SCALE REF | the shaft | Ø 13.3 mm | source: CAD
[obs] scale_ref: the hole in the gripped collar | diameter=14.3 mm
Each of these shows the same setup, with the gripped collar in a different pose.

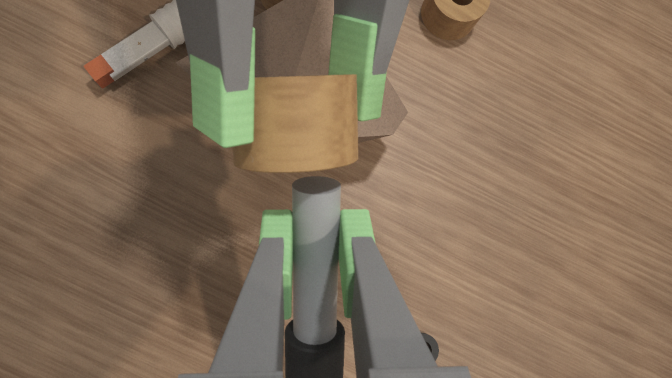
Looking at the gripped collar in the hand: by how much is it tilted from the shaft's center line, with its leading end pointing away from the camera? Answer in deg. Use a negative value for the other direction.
-9.0
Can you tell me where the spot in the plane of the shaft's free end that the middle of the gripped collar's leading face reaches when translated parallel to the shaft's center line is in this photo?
(296,183)
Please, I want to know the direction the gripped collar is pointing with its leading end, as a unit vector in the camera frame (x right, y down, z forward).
[0.03, 0.97, 0.23]

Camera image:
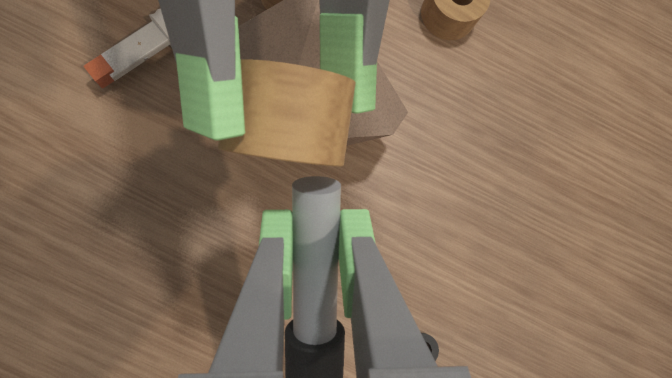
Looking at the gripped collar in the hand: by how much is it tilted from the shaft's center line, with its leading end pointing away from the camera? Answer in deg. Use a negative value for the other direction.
-16.7
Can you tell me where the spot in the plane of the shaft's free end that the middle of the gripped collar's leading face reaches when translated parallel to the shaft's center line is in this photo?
(282,184)
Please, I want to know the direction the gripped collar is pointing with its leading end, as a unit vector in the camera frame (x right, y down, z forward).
[-0.14, 0.99, 0.09]

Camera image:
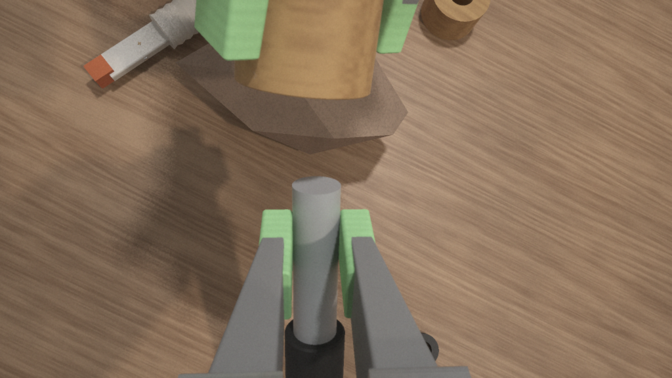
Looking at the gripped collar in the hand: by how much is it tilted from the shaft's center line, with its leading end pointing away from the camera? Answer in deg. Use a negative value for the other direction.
-0.9
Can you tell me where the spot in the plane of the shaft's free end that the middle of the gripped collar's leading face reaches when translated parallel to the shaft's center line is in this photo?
(303,188)
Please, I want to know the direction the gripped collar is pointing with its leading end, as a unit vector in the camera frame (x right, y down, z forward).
[-0.12, 0.93, 0.36]

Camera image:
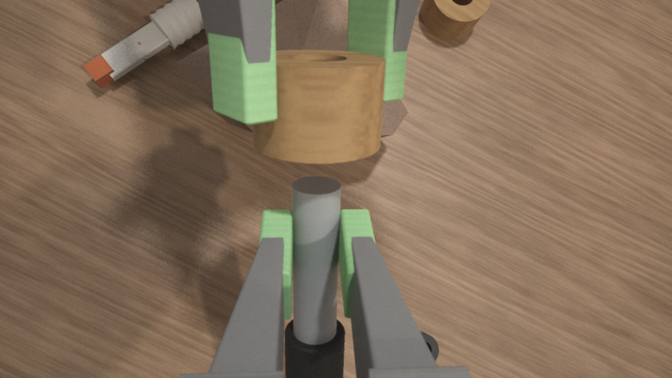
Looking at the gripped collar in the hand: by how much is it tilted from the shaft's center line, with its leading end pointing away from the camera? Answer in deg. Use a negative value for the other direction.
0.0
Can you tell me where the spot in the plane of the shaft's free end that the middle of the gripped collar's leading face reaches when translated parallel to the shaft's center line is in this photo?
(316,184)
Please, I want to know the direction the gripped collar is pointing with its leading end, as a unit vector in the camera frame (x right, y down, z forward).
[-0.03, 0.92, 0.38]

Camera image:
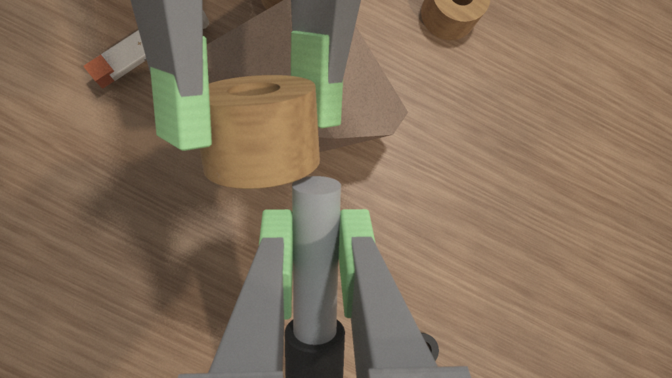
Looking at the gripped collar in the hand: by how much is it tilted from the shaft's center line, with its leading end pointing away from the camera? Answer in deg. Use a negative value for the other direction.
3.0
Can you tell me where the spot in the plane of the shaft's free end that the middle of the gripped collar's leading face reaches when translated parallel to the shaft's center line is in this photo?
(262,171)
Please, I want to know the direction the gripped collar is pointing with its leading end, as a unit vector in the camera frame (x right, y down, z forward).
[0.04, 0.90, 0.43]

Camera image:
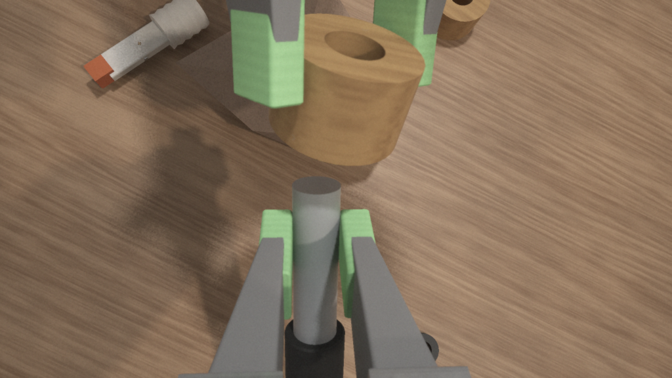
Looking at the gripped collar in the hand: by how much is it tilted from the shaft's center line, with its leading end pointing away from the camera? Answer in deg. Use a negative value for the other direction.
17.8
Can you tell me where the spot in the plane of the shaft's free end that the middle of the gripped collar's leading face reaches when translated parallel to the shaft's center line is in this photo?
(331,188)
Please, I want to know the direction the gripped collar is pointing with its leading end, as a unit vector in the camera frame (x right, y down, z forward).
[-0.23, 0.74, 0.63]

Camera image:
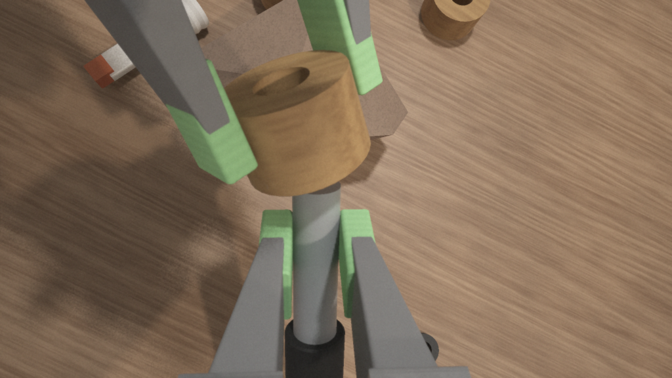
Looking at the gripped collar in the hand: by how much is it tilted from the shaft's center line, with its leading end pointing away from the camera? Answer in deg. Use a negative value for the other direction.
12.8
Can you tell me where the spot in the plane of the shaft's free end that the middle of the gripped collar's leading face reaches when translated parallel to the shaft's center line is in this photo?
(309,187)
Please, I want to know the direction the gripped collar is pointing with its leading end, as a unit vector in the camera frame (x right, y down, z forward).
[0.27, 0.78, 0.56]

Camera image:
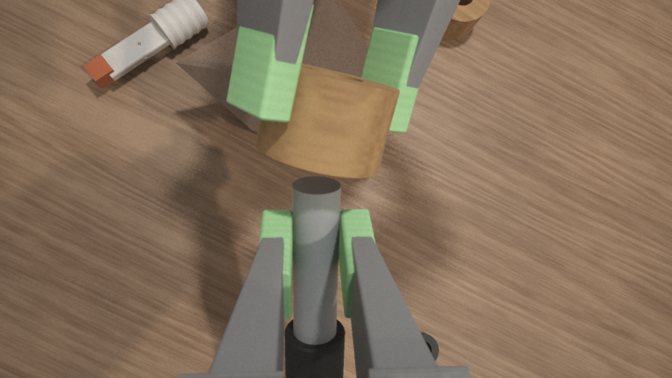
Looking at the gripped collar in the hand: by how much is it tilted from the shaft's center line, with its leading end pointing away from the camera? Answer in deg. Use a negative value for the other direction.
-5.3
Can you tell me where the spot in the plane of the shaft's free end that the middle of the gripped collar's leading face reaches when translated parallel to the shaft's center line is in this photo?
(316,185)
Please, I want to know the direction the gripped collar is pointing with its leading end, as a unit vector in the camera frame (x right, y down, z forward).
[-0.23, 0.93, 0.28]
